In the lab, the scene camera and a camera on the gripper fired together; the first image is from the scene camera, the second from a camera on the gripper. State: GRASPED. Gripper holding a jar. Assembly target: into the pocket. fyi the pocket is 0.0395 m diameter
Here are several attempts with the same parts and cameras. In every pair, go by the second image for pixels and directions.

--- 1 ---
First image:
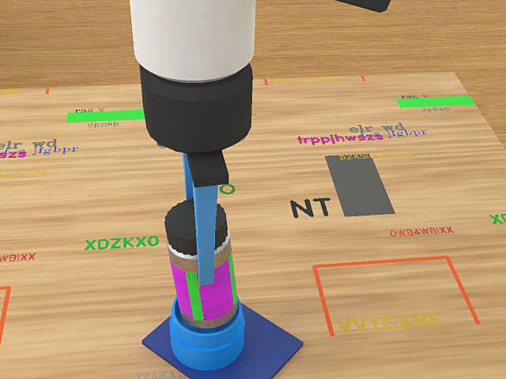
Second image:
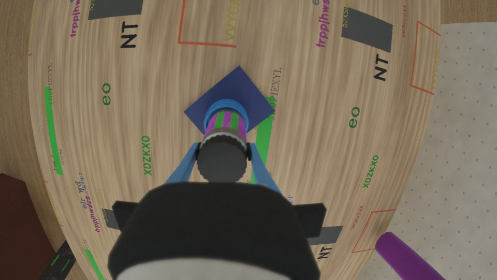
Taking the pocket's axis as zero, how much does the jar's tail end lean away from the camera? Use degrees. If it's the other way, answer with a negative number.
+5

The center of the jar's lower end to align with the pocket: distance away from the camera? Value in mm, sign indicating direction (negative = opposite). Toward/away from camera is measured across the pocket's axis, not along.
+1

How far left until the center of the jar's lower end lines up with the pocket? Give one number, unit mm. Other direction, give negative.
+1

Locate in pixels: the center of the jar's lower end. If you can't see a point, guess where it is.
(227, 126)

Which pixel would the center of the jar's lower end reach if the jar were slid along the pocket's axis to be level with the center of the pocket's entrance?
(227, 125)

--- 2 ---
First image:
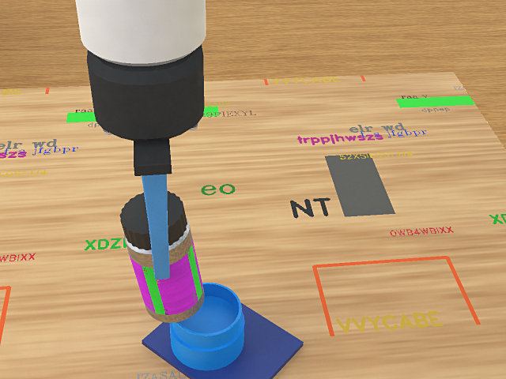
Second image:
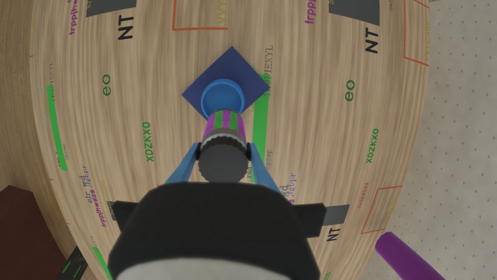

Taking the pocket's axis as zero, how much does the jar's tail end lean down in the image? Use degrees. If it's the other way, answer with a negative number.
+7

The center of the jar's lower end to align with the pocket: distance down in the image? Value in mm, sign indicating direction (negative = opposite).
-19

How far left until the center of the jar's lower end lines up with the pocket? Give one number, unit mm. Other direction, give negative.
+3

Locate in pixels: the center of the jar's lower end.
(225, 124)

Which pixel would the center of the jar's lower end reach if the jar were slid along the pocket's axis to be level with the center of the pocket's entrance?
(225, 121)

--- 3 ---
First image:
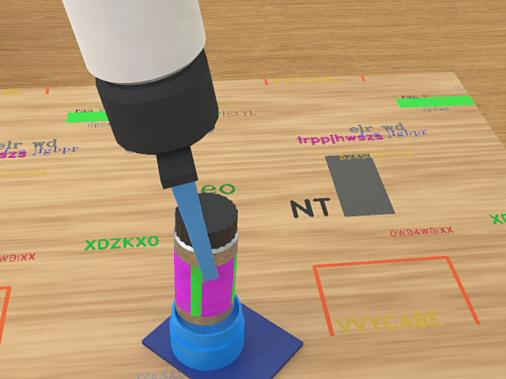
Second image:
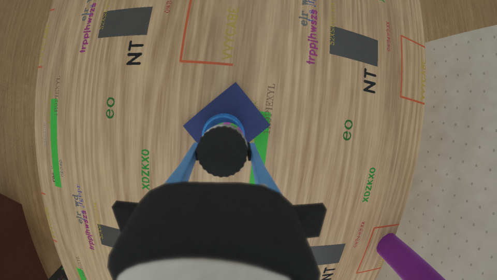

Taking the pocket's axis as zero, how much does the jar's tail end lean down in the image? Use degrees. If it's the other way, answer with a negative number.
-2

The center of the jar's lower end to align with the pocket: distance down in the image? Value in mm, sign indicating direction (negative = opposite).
-2

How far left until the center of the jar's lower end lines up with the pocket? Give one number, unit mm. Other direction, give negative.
+4

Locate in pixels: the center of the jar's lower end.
(226, 139)

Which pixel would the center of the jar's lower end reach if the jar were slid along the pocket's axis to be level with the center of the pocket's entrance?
(226, 138)

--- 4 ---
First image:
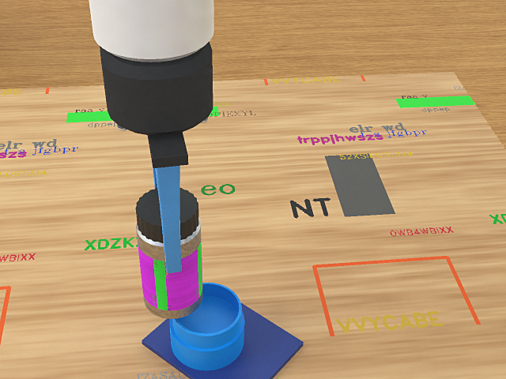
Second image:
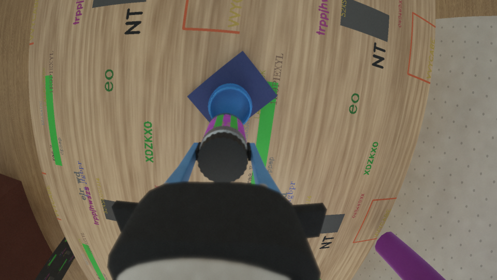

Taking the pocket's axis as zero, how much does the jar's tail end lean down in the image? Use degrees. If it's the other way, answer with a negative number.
0

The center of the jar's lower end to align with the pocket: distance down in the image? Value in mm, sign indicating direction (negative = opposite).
-19

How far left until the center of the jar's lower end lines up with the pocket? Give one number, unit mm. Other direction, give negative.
-5

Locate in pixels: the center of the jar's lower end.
(225, 130)

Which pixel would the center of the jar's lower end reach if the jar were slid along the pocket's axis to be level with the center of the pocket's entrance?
(226, 127)
